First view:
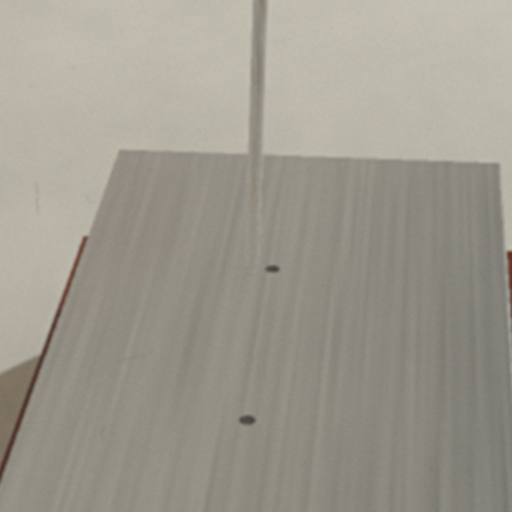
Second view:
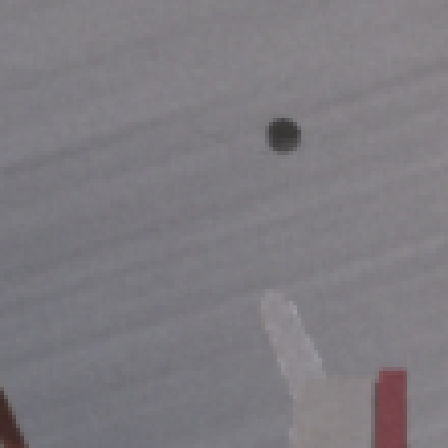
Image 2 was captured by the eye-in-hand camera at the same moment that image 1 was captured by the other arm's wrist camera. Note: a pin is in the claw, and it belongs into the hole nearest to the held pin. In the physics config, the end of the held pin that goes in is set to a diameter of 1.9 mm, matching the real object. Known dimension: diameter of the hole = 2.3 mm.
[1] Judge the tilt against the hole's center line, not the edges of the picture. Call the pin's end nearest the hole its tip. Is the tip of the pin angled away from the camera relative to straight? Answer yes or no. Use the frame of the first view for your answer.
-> no
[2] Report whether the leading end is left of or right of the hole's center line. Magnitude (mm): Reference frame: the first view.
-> right, 0.5 mm
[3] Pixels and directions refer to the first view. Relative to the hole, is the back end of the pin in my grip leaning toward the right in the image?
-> Yes
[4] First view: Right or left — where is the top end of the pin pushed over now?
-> It is pushed over to the right.
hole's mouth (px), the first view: (247, 420)
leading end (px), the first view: (251, 274)
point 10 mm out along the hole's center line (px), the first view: (247, 357)
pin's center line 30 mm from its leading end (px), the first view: (258, 51)
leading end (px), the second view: (268, 291)
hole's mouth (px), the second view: (283, 135)
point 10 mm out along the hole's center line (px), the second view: (275, 196)
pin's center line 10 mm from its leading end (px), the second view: (296, 357)
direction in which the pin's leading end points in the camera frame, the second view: [-0.20, -0.38, 0.90]
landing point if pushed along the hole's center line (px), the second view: (287, 142)
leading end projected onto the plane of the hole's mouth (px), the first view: (251, 420)
